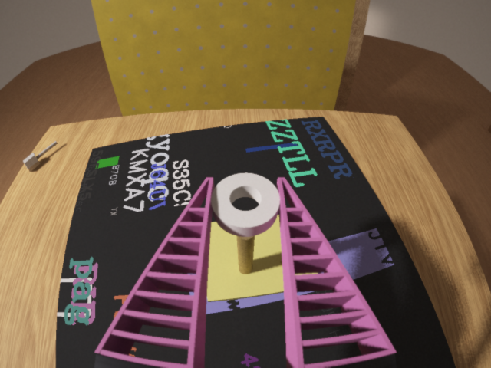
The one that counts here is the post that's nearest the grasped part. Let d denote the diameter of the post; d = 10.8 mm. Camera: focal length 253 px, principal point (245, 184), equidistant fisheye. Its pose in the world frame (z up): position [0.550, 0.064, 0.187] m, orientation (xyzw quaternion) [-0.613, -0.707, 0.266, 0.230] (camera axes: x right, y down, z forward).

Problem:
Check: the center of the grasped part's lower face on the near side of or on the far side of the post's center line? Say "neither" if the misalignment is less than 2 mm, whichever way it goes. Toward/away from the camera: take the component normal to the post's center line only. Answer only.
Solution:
near side
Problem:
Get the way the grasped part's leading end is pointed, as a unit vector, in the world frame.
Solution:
[0.00, 0.00, -1.00]
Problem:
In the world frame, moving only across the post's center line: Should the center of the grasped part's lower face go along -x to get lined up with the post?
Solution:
yes
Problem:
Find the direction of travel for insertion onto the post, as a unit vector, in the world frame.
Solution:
[0.00, 0.00, -1.00]
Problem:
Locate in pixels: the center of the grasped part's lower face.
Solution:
(245, 208)
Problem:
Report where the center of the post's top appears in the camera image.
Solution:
(245, 231)
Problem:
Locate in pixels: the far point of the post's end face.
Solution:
(245, 223)
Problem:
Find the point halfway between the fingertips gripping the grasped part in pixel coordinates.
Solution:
(245, 181)
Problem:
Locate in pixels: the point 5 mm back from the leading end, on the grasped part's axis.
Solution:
(245, 202)
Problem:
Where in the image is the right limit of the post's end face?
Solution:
(254, 231)
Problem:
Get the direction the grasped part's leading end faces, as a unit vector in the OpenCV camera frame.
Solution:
[0.00, 0.66, 0.75]
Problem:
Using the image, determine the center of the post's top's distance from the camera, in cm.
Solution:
14.7 cm
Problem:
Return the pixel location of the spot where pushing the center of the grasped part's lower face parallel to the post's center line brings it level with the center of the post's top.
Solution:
(245, 240)
